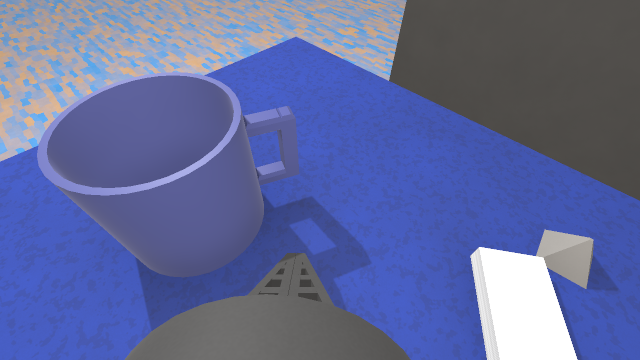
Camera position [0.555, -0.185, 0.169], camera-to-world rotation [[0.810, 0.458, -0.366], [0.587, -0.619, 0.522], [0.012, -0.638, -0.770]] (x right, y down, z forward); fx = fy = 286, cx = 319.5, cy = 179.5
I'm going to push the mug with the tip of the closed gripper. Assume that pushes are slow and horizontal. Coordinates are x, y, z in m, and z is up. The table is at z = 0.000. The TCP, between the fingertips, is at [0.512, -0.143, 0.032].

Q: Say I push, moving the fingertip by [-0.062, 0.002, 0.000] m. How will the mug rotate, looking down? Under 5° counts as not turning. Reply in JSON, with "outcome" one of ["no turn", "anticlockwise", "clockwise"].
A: {"outcome": "no turn"}
